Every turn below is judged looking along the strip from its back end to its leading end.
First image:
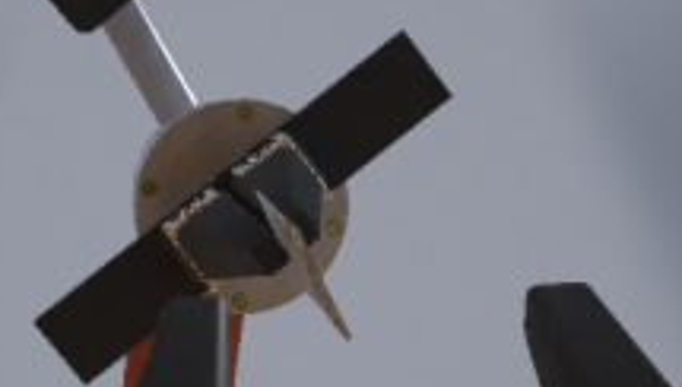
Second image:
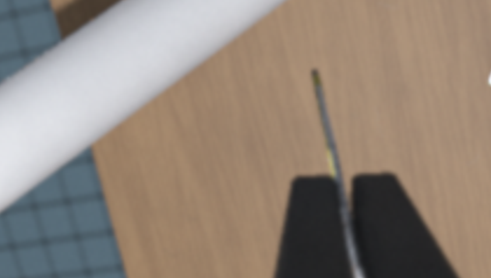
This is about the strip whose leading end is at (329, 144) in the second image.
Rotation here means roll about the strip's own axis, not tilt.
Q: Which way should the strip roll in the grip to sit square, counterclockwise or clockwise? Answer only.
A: Clockwise
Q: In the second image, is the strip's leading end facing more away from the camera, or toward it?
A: Away
